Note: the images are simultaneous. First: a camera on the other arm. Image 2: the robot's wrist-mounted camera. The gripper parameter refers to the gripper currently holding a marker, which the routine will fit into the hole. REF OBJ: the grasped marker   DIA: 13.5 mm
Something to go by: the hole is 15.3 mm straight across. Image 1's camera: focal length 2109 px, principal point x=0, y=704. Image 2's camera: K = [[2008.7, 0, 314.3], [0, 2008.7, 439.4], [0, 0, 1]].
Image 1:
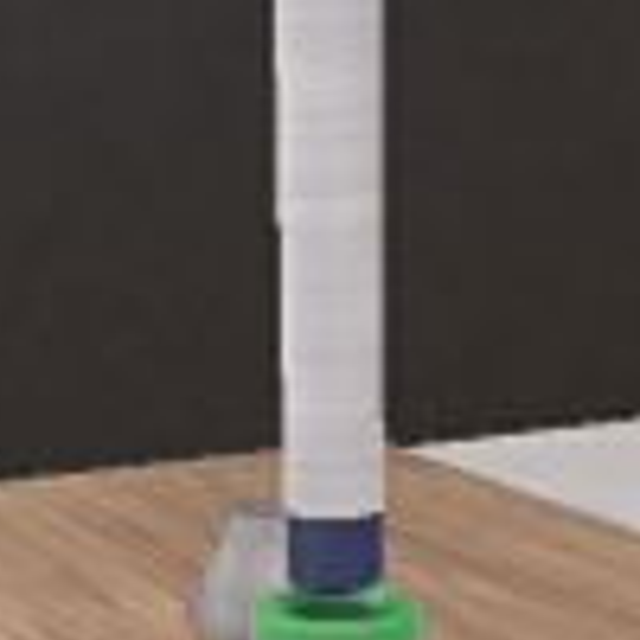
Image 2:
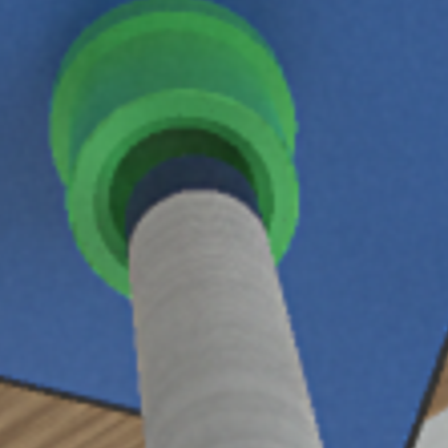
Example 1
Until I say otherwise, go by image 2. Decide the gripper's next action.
It's lined up and straight, so push it straight in.
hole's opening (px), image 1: x=336, y=604
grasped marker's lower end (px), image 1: x=335, y=583
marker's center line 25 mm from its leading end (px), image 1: x=332, y=410
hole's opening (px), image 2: x=184, y=203
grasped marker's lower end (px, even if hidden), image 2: x=192, y=216
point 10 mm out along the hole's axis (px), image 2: x=189, y=237
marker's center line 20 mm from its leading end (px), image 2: x=205, y=293
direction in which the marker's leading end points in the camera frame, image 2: [-0.12, -0.45, 0.88]
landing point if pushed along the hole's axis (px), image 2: x=190, y=205
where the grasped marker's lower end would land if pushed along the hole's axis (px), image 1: x=335, y=605
